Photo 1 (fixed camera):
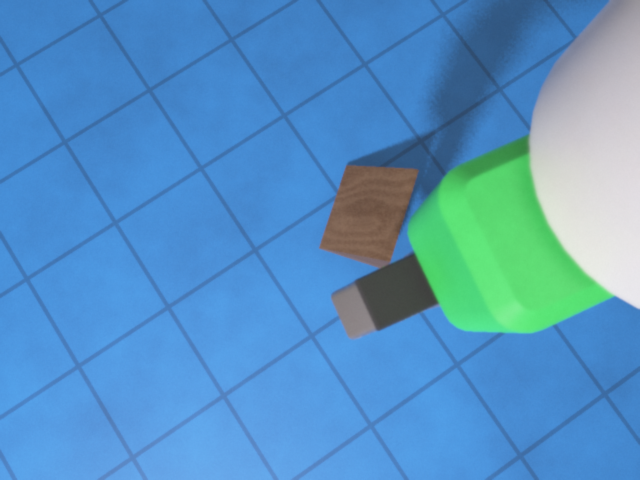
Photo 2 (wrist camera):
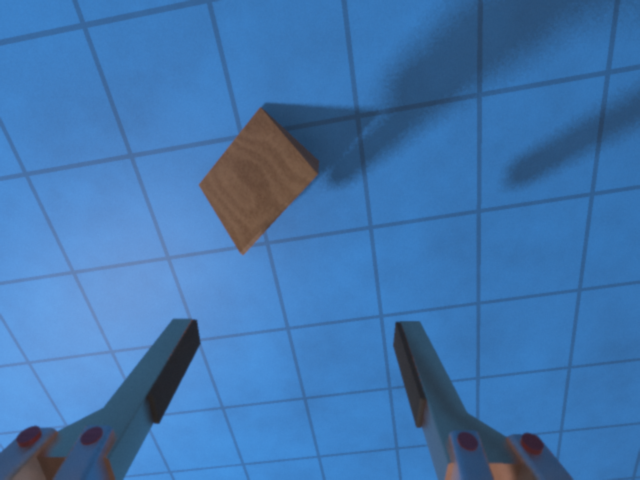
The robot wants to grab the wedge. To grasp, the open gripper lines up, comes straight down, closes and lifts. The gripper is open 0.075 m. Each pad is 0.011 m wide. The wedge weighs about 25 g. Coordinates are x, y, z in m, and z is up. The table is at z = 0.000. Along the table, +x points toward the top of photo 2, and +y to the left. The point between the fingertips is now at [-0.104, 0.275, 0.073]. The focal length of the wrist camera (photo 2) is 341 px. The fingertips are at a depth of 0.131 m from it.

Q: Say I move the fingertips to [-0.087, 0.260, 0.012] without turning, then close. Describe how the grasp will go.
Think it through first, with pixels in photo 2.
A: Open fingertips: [262, 235] and [403, 236]
Their height above the table: 0.012 m
Way in: a finger hits the wedge at [252, 241].
Answer: A finger hits the wedge on the way in.

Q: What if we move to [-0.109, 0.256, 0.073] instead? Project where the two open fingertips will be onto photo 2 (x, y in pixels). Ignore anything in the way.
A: [250, 343] and [442, 345]

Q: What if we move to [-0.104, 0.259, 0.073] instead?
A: [241, 331] and [436, 333]

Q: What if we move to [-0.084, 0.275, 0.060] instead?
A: [203, 270] and [391, 272]

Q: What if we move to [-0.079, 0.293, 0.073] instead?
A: [140, 272] and [349, 274]
